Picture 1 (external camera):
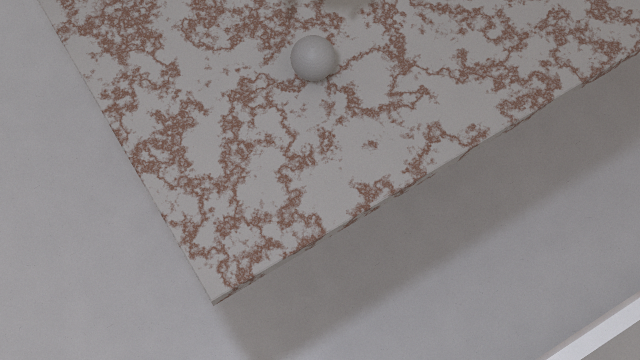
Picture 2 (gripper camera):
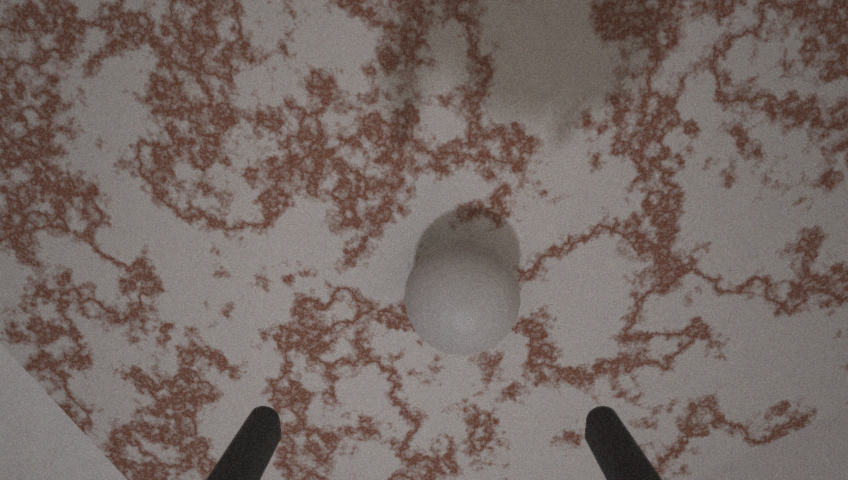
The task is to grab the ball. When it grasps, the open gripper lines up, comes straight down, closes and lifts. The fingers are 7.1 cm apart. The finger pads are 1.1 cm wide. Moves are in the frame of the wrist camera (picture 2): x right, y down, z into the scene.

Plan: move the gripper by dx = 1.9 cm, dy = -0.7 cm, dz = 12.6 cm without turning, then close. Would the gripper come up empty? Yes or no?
No

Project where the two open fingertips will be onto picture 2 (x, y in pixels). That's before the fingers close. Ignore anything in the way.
[397, 306] and [526, 305]

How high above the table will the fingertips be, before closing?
3.9 cm
